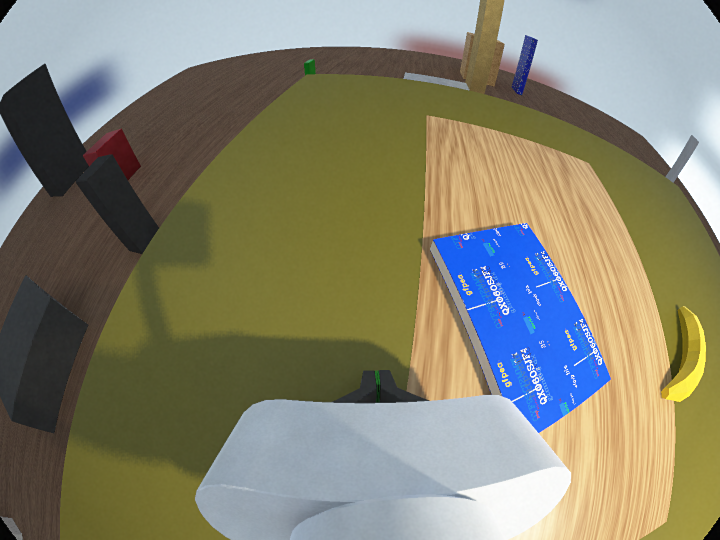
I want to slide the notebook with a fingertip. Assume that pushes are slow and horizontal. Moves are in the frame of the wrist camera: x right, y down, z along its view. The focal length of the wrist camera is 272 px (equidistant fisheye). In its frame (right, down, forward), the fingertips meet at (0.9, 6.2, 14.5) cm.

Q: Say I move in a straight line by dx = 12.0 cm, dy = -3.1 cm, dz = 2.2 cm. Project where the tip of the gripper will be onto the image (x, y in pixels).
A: (538, 312)

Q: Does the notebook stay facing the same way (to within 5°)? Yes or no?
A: Yes
